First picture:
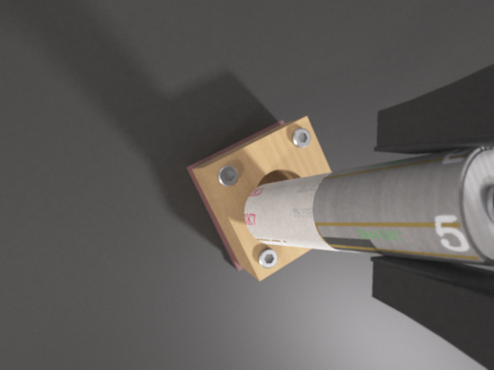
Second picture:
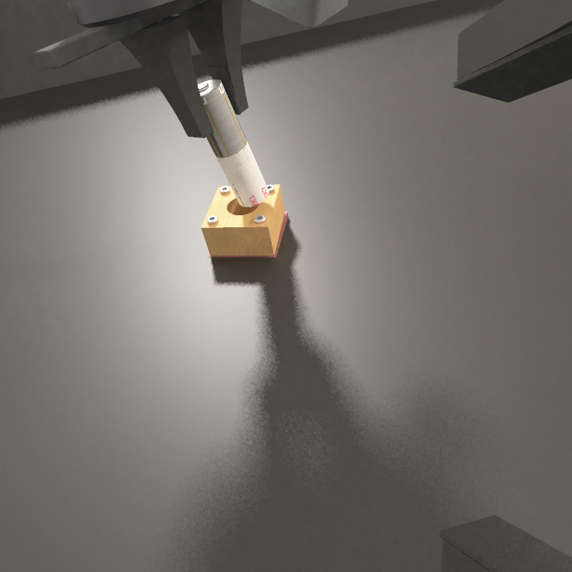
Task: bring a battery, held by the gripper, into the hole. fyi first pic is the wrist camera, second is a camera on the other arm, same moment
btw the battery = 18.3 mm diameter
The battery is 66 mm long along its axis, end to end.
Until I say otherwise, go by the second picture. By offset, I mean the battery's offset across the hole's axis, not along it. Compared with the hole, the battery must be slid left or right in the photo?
Left

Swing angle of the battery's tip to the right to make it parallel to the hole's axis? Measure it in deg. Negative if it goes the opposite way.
-11

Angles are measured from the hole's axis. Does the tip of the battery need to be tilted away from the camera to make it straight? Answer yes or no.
yes

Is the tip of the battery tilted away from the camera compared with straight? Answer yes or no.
no
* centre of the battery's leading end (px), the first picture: [270, 213]
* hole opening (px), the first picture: [282, 198]
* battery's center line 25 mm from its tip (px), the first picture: [323, 211]
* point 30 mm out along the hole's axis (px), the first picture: [331, 205]
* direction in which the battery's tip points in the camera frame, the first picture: [-0.46, 0.09, 0.88]
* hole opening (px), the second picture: [242, 205]
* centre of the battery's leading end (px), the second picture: [254, 197]
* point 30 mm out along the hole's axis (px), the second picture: [231, 159]
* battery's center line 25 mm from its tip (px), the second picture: [236, 159]
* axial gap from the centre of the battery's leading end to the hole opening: 4.5 mm
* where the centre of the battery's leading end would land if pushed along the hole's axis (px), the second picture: [255, 203]
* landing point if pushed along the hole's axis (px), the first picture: [265, 212]

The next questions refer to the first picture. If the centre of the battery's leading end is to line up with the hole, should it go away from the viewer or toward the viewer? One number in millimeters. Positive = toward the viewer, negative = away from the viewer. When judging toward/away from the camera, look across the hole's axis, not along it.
-4.9

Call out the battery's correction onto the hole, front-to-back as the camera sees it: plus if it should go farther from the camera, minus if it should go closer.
+4.9 mm

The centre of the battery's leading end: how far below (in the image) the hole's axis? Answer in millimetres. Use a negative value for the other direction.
5.5
